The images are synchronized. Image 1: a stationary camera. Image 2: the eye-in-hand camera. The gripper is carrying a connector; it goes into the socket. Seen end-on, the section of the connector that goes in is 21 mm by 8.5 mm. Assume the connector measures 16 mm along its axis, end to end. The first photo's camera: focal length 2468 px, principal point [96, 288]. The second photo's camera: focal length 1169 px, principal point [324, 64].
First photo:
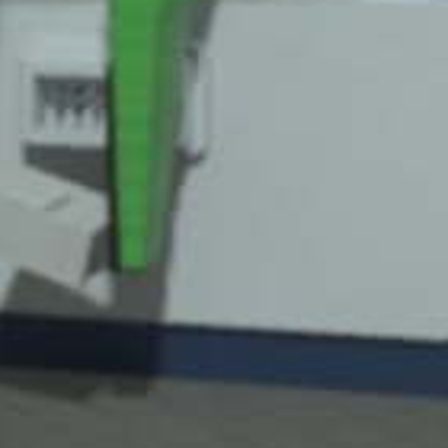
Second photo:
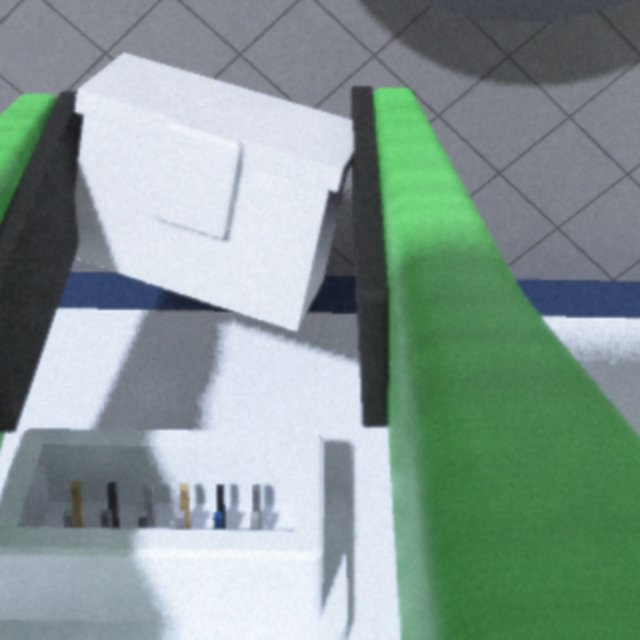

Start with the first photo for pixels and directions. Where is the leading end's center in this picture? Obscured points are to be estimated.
[69, 210]
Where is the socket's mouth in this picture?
[99, 105]
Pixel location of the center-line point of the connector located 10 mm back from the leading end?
[38, 225]
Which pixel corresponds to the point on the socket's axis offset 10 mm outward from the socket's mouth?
[80, 116]
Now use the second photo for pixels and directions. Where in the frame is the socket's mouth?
[162, 486]
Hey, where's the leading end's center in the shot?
[197, 270]
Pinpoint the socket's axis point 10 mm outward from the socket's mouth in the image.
[157, 388]
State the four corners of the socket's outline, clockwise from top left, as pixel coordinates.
[43, 444], [296, 448], [293, 531], [17, 526]
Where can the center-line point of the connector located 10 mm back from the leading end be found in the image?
[214, 172]
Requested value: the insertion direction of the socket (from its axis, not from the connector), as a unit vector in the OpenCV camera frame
[-0.02, 0.91, 0.42]
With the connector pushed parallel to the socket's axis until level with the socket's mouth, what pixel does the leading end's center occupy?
[200, 370]
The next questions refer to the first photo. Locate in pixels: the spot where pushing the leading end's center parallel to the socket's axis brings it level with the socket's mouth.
[90, 195]
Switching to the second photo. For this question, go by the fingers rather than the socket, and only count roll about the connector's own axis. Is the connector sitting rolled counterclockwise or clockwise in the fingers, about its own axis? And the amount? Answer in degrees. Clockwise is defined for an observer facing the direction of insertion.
15 degrees clockwise
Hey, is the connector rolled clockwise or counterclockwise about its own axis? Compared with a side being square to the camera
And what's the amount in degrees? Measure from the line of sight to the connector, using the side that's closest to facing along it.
15 degrees clockwise
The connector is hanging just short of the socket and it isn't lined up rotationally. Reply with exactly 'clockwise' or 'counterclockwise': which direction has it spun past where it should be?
clockwise
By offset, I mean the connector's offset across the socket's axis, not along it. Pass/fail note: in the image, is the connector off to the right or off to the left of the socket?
Off to the right
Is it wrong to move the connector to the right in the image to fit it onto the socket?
Yes
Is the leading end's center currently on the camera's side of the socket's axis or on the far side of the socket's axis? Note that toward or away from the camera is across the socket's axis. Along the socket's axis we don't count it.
far side
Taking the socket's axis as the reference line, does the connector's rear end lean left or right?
right
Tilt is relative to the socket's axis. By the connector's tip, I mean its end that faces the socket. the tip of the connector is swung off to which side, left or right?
left
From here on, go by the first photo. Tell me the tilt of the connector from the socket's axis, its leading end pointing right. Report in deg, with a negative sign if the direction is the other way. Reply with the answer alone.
10
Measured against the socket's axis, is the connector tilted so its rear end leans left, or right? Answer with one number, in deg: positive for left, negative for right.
10
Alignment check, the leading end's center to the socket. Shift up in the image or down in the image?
up
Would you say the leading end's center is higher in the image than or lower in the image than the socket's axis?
lower
